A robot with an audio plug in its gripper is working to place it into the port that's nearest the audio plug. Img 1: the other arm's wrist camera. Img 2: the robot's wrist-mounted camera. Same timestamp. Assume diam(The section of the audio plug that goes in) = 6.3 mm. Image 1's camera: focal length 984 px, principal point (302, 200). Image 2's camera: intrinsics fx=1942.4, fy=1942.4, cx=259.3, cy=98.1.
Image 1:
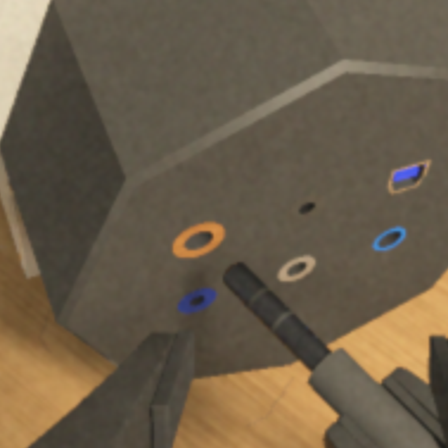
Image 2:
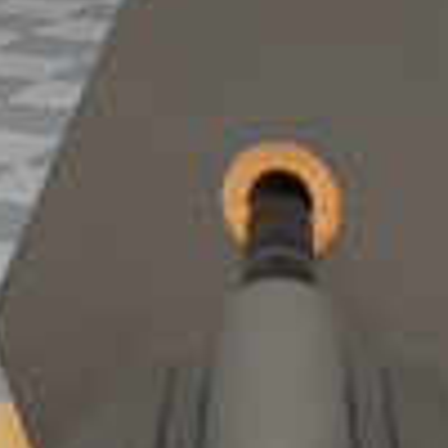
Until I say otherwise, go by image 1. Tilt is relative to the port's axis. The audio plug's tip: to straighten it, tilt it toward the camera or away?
Away, by 6°.

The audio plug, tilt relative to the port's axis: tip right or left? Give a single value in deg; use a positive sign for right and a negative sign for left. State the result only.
-19

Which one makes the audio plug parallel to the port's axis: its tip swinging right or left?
right
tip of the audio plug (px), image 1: (230, 270)
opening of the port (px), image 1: (198, 240)
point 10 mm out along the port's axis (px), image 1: (214, 276)
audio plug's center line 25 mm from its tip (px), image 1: (309, 349)
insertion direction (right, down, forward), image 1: [-0.40, -0.76, 0.52]
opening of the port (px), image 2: (280, 202)
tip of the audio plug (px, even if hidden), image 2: (279, 225)
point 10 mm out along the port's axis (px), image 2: (244, 229)
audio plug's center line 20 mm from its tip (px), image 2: (278, 298)
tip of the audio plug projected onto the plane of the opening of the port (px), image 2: (315, 197)
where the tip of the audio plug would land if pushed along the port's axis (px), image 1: (213, 233)

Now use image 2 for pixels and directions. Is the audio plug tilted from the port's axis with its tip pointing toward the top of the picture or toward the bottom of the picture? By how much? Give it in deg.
1 degree up

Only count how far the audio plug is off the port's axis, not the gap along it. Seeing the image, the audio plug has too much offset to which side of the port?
The right

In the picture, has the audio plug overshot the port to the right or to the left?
It has overshot to the right.
